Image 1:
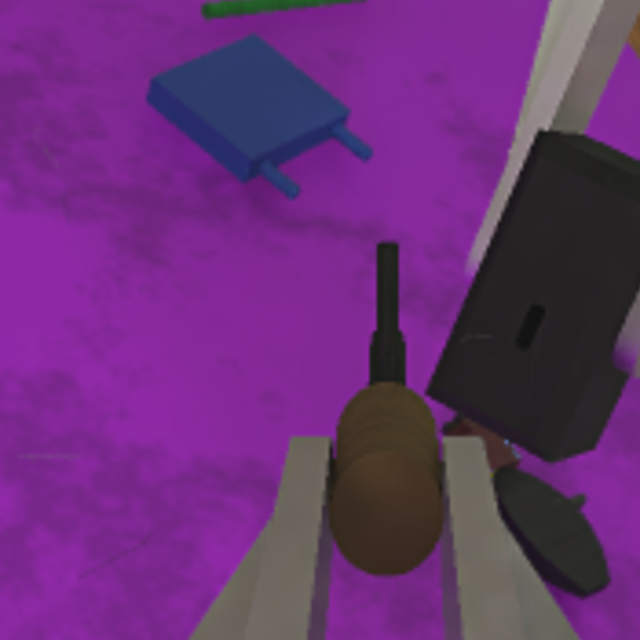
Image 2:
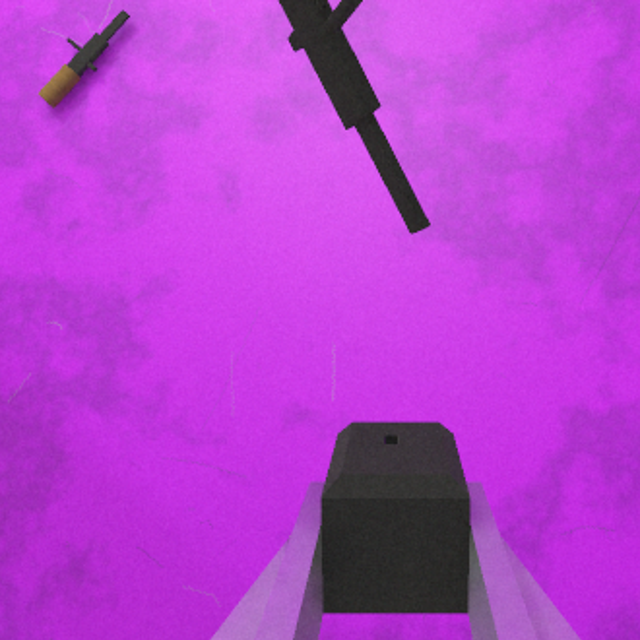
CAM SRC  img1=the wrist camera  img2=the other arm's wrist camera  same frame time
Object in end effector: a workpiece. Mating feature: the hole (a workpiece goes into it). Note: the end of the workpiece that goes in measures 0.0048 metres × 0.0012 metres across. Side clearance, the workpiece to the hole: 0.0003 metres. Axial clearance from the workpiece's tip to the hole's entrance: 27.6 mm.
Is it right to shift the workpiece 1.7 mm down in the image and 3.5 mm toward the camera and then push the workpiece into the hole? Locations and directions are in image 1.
No. Tilt the workpiece's back end 14° up in the image and 25° away from the camera, pivoting on its tip. Twist it 22° clockwise, as seen from its back end. Then make that move, and guide it straight in.

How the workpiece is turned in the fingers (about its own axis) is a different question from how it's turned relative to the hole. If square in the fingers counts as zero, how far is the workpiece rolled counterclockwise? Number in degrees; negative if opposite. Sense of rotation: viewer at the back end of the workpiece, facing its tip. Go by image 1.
0
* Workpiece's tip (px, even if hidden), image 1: [387, 331]
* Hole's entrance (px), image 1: [529, 327]
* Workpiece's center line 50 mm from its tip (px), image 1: [386, 500]
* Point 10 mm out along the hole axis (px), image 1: [493, 333]
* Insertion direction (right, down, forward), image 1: [0.46, -0.11, 0.88]
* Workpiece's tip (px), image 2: [420, 230]
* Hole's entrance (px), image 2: [391, 439]
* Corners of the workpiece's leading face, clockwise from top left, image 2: [410, 234], [417, 230], [431, 225], [423, 229]
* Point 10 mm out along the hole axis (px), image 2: [391, 366]
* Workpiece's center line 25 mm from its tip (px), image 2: [325, 44]
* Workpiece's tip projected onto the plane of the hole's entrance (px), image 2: [419, 438]
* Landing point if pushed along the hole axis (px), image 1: [499, 316]

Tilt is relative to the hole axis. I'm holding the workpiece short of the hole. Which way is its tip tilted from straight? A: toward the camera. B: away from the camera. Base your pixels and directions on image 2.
B

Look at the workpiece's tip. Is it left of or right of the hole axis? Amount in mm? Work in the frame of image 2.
Right, 3.8 mm
